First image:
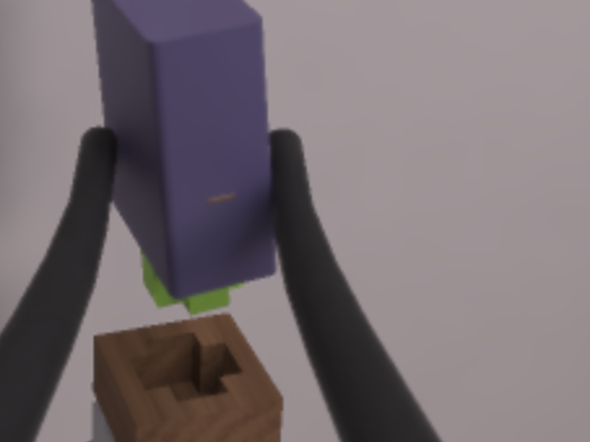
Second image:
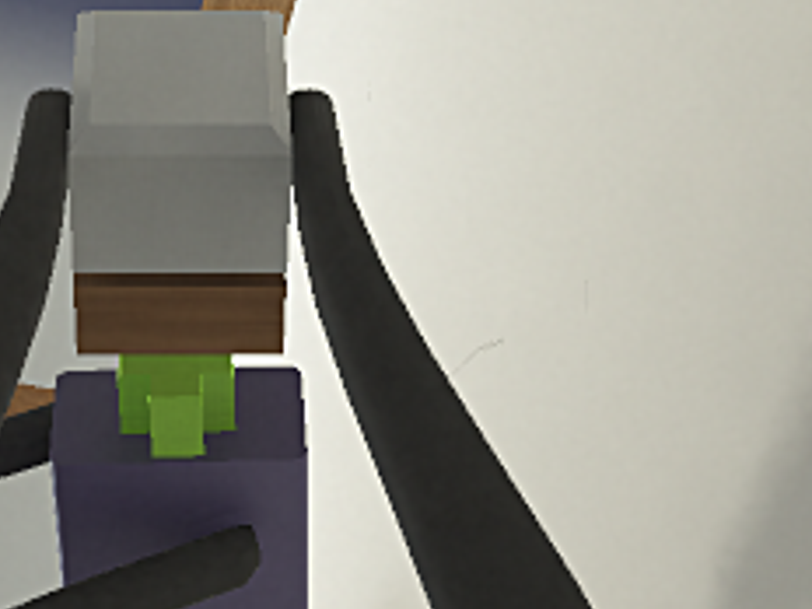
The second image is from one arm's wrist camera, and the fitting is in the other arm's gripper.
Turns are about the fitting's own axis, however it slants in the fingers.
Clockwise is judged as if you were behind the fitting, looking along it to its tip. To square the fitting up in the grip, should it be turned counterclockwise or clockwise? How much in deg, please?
Clockwise, 19°

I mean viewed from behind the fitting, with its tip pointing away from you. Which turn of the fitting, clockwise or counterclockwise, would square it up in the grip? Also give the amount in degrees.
Clockwise, 19°

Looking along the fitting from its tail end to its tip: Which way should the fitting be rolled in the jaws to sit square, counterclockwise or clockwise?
Clockwise

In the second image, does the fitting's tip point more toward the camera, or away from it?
Toward

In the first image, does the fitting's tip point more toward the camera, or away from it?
Away

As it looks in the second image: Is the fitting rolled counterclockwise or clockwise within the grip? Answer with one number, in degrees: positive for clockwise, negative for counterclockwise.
+19
